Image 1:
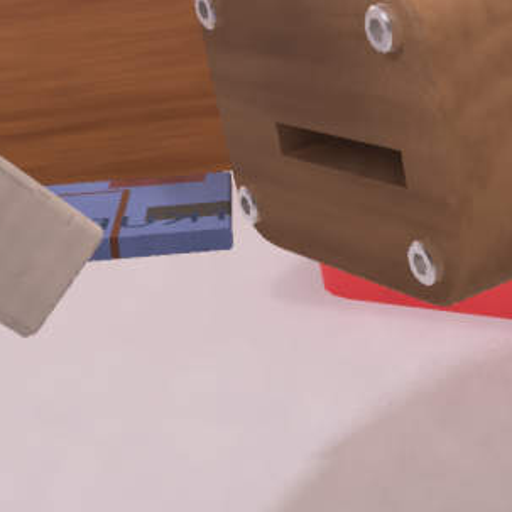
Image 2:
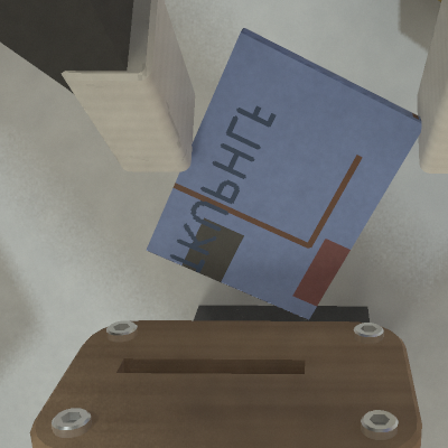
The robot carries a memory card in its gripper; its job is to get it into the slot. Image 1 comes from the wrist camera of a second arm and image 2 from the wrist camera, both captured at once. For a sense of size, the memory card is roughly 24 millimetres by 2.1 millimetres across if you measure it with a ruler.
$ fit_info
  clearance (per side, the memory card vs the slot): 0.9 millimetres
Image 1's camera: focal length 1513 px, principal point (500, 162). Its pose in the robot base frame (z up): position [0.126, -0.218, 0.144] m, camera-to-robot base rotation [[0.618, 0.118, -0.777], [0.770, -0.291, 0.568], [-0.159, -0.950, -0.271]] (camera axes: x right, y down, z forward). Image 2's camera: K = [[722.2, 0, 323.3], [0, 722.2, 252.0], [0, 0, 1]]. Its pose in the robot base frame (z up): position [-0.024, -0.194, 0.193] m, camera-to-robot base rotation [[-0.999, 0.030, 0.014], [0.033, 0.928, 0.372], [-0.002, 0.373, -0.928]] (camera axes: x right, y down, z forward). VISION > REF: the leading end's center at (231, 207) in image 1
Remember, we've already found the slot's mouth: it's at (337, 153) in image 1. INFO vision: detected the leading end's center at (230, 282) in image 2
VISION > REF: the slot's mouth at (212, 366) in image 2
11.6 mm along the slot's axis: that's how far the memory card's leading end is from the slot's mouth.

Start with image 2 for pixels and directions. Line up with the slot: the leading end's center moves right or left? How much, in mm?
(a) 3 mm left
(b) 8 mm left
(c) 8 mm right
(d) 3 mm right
a
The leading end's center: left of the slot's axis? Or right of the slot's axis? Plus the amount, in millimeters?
right, 3 mm
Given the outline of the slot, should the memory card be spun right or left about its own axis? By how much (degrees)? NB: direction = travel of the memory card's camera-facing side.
0 degrees
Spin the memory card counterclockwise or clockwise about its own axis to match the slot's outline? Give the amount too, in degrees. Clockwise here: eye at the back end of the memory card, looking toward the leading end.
0 degrees
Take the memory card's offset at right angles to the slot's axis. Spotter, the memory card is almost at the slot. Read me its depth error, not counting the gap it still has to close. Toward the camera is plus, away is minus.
-2 mm
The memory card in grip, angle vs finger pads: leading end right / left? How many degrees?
left, 26 degrees
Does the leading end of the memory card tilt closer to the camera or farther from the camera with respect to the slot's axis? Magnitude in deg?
farther, 12 degrees
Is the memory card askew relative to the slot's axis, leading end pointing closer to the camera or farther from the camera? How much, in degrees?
farther, 12 degrees
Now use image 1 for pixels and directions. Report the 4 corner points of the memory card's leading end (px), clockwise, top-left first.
(230, 171), (232, 190), (233, 249), (231, 227)
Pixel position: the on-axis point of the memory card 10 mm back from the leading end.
(130, 215)
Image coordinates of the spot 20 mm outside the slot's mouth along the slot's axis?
(160, 211)
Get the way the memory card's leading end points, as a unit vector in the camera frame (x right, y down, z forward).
[0.98, -0.08, 0.16]
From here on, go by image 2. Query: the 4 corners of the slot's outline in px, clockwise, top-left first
(123, 358), (305, 359), (304, 374), (116, 372)
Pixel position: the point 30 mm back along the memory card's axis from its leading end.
(328, 91)
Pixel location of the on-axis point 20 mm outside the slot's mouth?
(204, 231)
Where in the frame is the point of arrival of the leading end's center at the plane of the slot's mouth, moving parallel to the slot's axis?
(233, 356)
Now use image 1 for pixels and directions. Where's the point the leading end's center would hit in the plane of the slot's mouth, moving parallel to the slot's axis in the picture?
(329, 174)
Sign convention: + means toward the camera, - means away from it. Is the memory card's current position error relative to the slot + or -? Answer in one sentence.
The error is -.
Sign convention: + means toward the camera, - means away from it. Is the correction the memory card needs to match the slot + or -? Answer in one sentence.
The correction is +.
